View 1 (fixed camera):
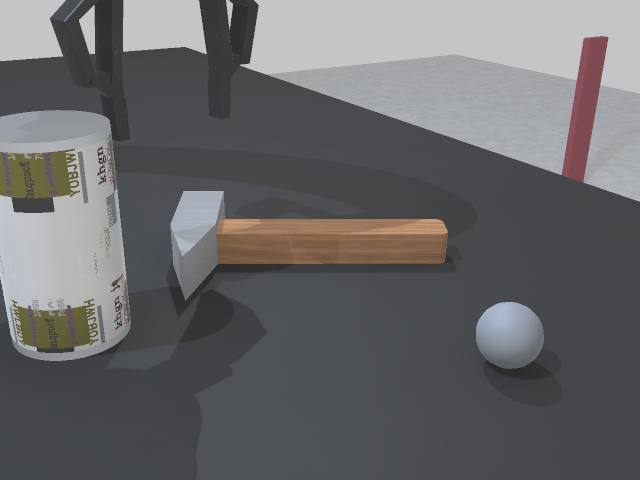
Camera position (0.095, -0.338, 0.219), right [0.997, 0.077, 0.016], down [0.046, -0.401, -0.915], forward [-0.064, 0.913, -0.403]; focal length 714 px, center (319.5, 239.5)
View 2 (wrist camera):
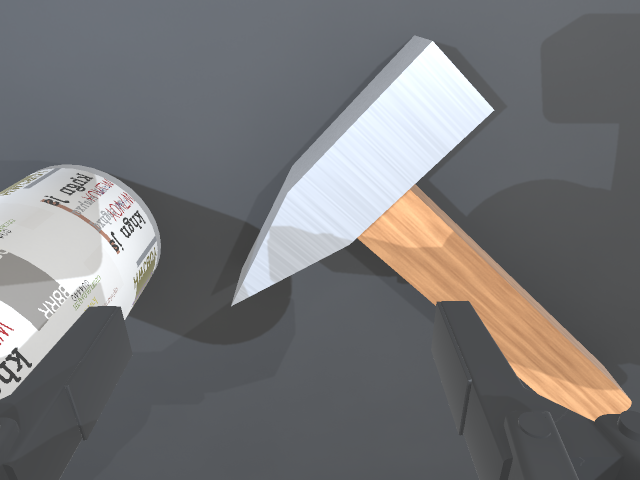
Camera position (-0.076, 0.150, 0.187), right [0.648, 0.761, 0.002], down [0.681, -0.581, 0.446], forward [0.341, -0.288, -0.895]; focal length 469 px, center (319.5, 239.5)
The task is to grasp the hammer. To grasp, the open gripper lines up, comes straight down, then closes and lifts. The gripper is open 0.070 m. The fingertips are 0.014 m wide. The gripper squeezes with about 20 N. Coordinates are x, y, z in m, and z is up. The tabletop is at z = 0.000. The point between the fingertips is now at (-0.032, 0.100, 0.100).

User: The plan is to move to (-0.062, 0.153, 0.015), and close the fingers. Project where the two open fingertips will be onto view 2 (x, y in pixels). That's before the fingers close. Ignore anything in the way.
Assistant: (248, 37) and (456, 33)

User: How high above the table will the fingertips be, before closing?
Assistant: 0.015 m

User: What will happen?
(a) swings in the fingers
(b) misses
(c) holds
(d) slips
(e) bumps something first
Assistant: d

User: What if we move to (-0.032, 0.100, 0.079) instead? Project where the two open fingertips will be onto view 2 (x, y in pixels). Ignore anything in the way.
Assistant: (155, 283) and (416, 279)

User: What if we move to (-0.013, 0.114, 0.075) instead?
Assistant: (244, 291) and (494, 288)
